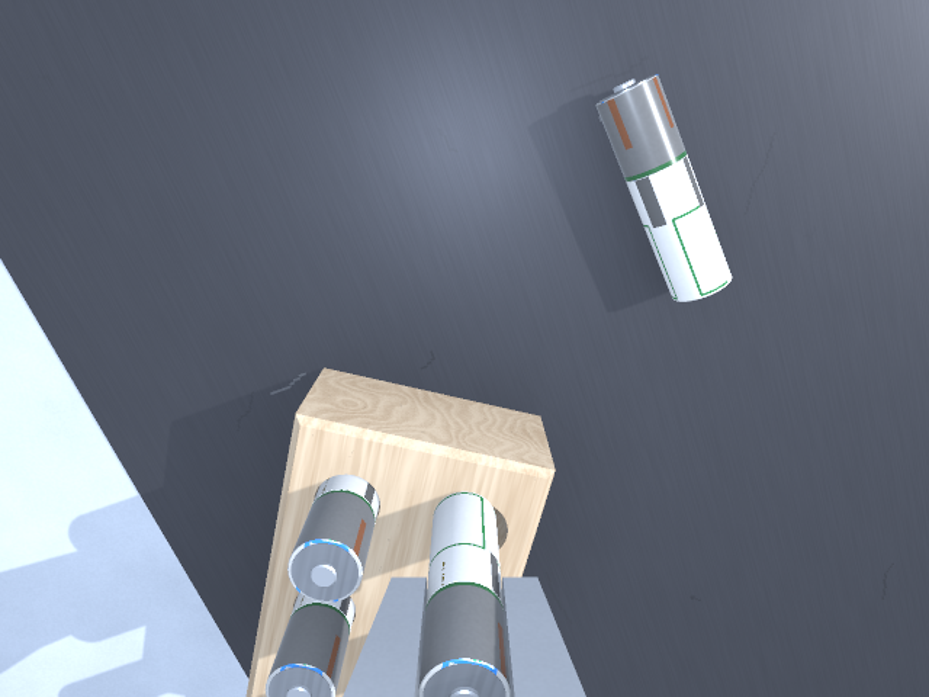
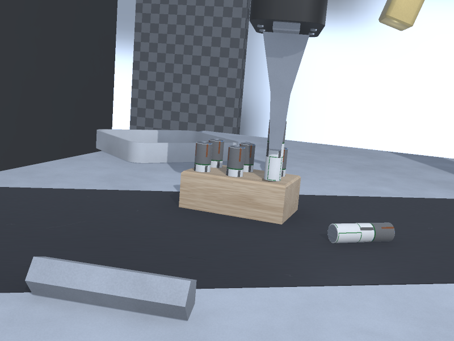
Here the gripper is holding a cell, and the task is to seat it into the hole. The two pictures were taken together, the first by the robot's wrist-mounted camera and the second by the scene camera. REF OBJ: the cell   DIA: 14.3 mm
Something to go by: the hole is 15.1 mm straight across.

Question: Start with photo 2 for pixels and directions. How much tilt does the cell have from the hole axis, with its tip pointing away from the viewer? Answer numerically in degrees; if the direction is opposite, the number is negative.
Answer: 0
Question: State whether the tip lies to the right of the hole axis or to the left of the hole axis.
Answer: right
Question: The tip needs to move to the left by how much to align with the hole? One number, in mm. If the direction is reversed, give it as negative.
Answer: 3.4
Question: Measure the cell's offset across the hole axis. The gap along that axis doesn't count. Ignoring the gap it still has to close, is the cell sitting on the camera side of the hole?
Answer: No
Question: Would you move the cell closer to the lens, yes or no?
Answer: Yes
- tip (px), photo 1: (464, 518)
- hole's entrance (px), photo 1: (475, 530)
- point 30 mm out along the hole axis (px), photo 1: (477, 623)
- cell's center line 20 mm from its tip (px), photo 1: (464, 574)
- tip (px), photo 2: (272, 179)
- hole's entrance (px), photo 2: (268, 180)
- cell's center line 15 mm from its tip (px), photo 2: (274, 162)
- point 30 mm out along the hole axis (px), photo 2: (271, 144)
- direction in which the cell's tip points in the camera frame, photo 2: [-0.08, 0.98, 0.17]
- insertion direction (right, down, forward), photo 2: [-0.08, 0.98, 0.17]
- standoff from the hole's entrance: 0.1 mm
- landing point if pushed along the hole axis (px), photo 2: (272, 179)
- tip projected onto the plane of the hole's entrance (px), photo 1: (464, 518)
